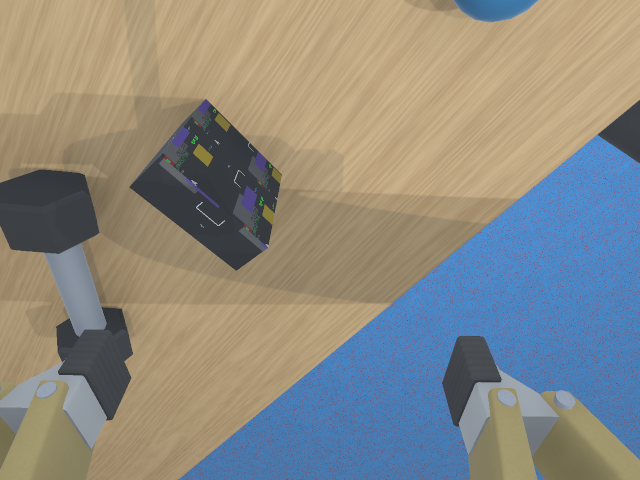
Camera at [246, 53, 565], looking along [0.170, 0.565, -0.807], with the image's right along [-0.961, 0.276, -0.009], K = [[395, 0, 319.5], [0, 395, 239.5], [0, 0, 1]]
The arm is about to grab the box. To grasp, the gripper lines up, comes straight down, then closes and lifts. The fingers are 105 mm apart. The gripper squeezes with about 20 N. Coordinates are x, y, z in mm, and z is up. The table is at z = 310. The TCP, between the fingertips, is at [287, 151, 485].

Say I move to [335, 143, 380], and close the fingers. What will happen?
It's held firmly, and lifts cleanly.

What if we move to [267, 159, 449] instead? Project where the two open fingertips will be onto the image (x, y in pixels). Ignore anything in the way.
[215, 284] and [478, 289]

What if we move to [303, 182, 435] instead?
[171, 314] and [392, 318]

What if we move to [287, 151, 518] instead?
[68, 462] and [481, 469]
